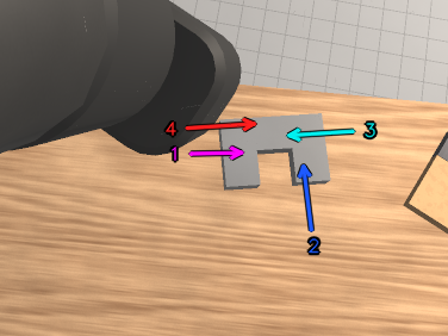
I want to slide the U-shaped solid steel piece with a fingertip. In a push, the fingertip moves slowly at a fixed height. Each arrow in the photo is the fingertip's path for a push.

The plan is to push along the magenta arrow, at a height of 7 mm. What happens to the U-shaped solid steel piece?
It slides along with almost no turn.
